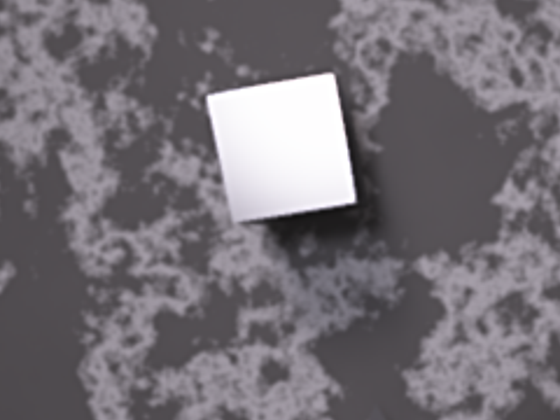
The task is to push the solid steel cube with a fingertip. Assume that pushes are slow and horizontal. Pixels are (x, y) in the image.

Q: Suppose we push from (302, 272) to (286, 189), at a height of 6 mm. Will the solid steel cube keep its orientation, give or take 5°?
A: No
